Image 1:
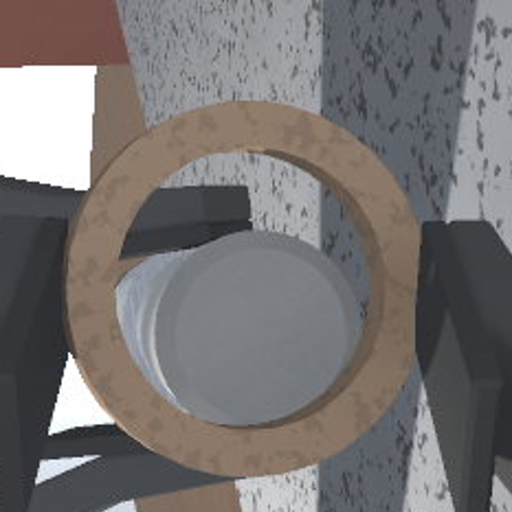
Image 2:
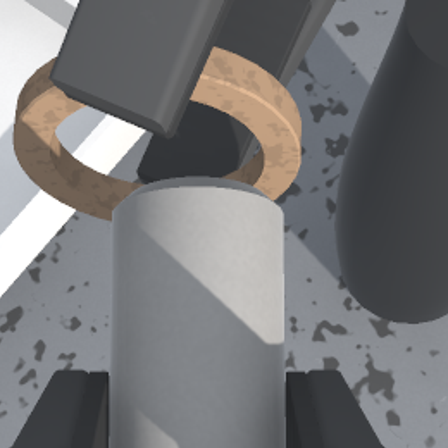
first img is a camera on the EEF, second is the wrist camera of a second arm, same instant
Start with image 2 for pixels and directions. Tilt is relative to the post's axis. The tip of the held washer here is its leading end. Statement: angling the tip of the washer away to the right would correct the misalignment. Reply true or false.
true
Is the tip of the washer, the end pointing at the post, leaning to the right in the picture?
No
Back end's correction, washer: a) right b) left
b
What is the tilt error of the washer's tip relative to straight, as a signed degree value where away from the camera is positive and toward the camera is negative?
-10°
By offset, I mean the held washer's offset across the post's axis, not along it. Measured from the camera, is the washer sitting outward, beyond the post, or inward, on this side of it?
Inward
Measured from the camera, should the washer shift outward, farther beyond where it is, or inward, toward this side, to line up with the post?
Outward
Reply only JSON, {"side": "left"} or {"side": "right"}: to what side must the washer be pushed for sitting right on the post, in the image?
{"side": "right"}
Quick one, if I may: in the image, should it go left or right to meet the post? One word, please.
right
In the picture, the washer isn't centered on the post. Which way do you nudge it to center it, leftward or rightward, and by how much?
Rightward, 5.1 mm
